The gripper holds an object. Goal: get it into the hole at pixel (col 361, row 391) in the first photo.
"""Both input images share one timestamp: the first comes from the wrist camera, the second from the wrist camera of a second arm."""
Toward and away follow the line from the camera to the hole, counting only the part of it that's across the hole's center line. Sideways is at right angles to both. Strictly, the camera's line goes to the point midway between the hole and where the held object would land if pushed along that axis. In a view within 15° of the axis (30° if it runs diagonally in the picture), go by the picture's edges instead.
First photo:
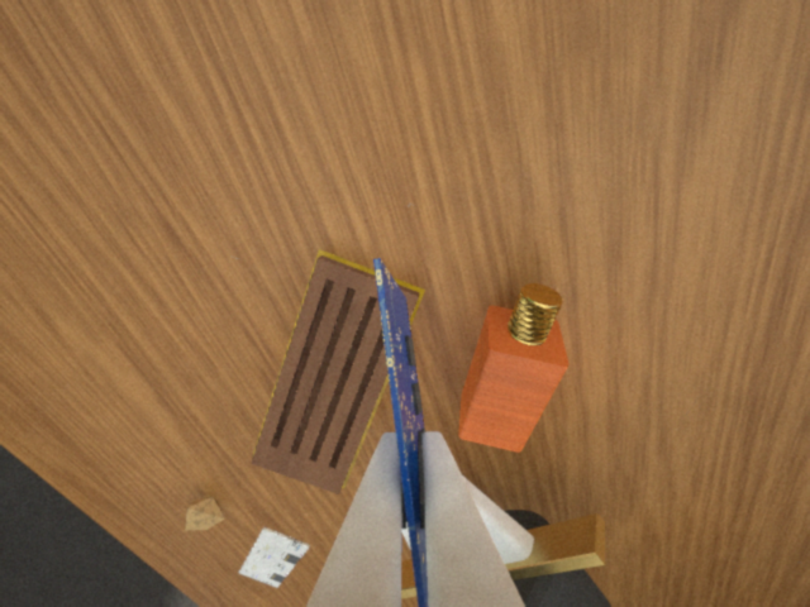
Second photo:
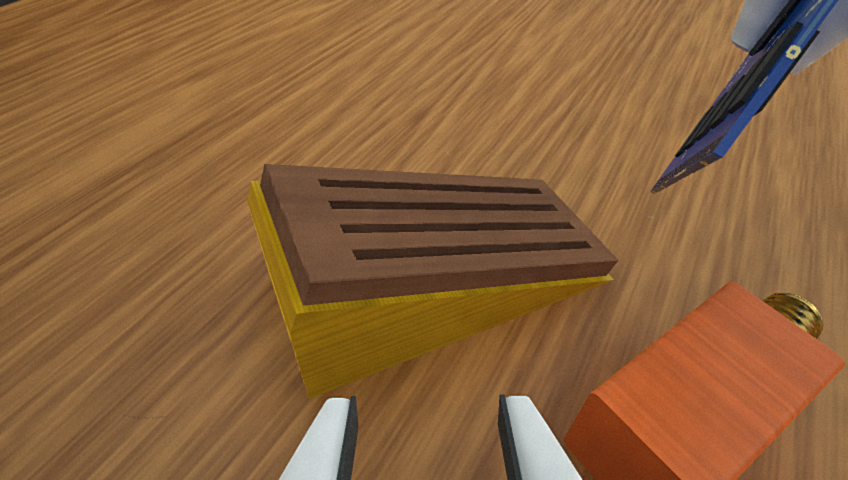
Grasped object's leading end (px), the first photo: [421, 419]
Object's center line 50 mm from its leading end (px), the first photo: [402, 446]
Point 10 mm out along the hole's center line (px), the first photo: [358, 402]
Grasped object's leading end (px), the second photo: [673, 180]
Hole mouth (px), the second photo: [490, 248]
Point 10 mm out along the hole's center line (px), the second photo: [506, 221]
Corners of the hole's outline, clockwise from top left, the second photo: [353, 249], [585, 240], [592, 247], [358, 259]
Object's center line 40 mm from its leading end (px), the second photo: [785, 26]
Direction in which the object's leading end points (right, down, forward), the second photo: [-0.52, 0.83, 0.18]
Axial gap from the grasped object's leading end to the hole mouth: 40.5 mm
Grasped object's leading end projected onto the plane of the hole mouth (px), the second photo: [582, 297]
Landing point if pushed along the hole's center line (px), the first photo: [421, 369]
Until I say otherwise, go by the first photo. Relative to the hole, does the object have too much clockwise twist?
No.
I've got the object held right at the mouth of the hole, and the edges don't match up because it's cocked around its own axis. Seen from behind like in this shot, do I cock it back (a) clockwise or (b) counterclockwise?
a
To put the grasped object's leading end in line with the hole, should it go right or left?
Left
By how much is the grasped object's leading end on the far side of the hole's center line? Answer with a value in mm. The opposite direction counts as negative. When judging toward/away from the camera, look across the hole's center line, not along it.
-15.3
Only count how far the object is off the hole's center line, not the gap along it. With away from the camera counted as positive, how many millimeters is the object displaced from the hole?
-15.3 mm
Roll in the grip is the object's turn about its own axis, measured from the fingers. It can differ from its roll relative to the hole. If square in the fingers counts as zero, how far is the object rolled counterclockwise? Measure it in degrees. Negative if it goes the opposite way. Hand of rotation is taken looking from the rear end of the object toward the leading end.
7
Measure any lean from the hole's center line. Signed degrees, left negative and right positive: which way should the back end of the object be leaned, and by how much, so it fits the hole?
+9°
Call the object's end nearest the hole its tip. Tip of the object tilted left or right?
Right
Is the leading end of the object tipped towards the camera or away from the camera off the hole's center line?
Away
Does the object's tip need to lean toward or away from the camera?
It needs to lean toward the camera.
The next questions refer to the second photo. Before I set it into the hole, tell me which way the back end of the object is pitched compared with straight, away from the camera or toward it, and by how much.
Away from the camera by 25°
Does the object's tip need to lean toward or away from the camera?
It needs to lean away from the camera.
